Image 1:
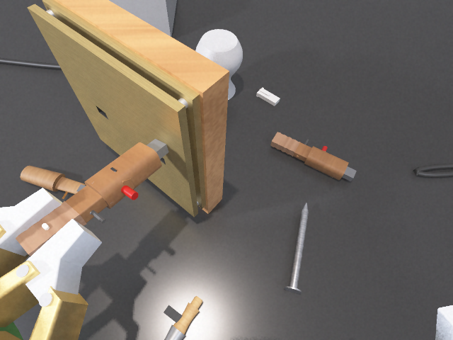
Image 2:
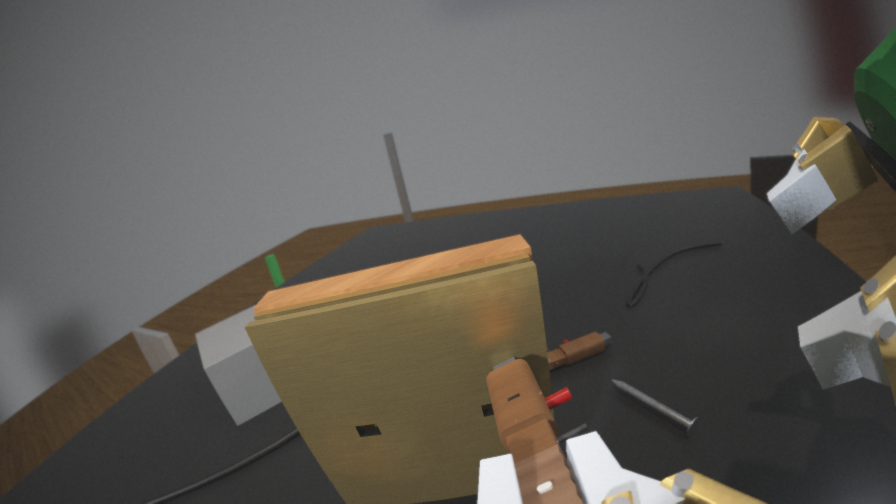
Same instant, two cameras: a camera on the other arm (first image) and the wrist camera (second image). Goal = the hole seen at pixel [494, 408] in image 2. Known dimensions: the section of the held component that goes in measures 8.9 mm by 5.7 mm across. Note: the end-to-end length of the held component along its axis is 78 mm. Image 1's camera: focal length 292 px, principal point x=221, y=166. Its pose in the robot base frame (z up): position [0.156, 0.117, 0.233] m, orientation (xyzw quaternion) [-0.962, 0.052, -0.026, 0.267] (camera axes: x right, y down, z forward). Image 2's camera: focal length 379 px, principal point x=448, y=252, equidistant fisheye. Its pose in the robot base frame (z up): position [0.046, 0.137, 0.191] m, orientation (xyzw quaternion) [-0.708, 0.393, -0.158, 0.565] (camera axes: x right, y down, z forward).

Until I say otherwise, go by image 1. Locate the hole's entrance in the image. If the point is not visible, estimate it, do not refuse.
x=159, y=157
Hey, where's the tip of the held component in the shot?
x=162, y=145
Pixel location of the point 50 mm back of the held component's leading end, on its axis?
x=83, y=206
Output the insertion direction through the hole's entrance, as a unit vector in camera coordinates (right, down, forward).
[0.64, -0.65, 0.41]
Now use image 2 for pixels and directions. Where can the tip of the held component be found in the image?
x=506, y=367
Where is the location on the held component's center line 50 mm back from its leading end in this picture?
x=535, y=452
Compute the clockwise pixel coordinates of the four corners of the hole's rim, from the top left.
x=481, y=405, x=505, y=400, x=507, y=411, x=483, y=417
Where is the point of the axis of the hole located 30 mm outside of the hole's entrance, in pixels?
x=505, y=462
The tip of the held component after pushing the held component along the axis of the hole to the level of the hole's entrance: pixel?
x=506, y=366
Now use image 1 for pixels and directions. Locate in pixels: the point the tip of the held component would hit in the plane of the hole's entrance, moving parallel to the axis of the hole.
x=163, y=144
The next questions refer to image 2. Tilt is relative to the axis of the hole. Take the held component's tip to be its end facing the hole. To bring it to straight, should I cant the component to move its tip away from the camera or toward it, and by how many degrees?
Tip toward the camera, 6°
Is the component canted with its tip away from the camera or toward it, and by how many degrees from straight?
Tip away from the camera, 6°
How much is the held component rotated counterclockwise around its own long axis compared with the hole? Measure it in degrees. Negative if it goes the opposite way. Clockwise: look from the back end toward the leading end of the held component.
15
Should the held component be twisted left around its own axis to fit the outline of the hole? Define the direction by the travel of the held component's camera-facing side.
no
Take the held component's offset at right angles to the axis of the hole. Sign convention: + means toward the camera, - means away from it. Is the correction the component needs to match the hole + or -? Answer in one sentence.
The correction is -.
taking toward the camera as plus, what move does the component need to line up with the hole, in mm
-20.6 mm
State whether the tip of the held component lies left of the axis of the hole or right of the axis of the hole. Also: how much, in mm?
right, 8.7 mm
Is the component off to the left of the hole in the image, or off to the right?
It's off to the right.
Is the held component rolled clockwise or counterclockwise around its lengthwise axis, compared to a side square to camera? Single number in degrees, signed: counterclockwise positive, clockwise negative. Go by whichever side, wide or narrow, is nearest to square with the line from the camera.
8
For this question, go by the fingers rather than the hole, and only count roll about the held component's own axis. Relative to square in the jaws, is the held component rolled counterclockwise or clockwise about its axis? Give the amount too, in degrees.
counterclockwise, 15 deg
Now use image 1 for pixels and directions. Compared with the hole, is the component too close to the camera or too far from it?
Too close
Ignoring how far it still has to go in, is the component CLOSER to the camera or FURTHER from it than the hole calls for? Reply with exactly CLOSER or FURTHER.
CLOSER
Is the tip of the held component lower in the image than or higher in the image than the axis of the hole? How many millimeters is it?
higher, 4.1 mm
